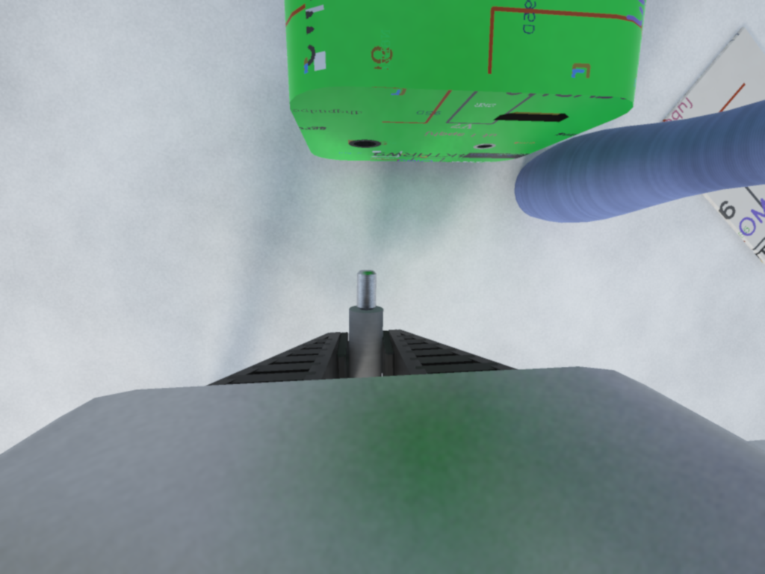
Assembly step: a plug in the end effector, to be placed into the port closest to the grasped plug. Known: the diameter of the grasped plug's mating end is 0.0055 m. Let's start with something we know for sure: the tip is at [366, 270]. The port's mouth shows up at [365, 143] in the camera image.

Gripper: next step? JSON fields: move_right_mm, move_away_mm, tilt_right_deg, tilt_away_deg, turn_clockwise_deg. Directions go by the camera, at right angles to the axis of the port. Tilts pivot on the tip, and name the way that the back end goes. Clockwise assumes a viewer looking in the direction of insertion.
{"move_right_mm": 0.0, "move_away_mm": 0.2, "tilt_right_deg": 2, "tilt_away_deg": 0, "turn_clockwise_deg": 0}
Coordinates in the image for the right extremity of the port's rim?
[376, 143]
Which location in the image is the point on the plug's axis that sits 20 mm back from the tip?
[365, 338]
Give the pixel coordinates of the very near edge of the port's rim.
[364, 140]
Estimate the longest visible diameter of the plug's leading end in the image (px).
14
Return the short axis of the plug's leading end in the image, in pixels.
2
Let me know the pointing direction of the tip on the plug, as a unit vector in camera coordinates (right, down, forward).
[0.02, -0.98, -0.18]
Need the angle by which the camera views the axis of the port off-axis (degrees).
77
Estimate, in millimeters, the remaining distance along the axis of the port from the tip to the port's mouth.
33.5 mm
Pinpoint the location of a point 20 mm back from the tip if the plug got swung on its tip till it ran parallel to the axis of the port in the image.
[367, 338]
